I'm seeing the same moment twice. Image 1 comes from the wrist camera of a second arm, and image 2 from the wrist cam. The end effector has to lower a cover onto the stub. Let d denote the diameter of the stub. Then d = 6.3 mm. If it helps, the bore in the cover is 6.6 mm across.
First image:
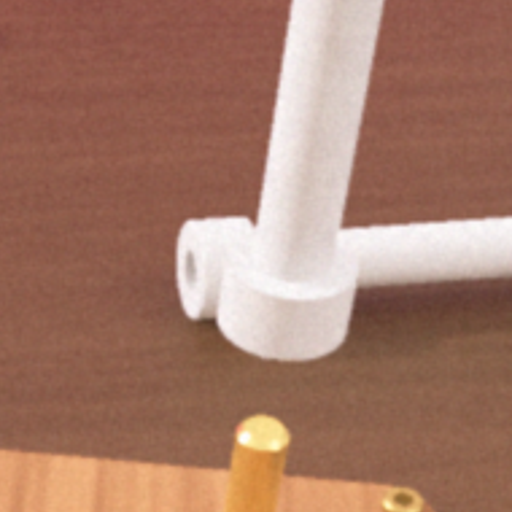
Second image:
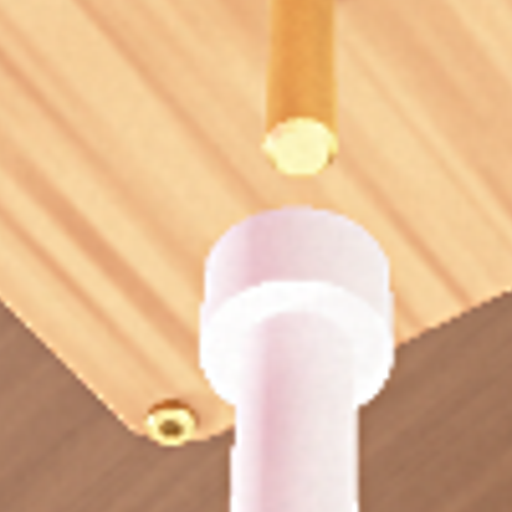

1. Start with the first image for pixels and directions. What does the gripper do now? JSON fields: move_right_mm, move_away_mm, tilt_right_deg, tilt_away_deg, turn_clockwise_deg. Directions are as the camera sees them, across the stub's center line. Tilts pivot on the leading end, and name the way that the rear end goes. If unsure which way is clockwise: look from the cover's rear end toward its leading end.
{"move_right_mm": 0.1, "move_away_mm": 0.0, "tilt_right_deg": 0, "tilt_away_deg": 0, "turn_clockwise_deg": 0}
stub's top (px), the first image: x=264, y=428
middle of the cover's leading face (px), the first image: x=281, y=323
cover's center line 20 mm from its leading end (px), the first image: x=308, y=171
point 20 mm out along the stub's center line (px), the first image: x=288, y=290
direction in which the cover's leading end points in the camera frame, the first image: [-0.04, 0.73, 0.68]
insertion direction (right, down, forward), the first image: [-0.04, 0.73, 0.68]
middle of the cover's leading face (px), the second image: x=297, y=276
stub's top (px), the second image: x=300, y=153
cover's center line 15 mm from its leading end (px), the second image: x=295, y=416
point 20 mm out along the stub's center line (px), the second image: x=298, y=317
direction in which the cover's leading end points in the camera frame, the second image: [0.00, -0.49, 0.87]
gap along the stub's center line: 15 mm
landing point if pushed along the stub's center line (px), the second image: x=299, y=153
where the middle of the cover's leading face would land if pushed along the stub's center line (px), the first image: x=263, y=428
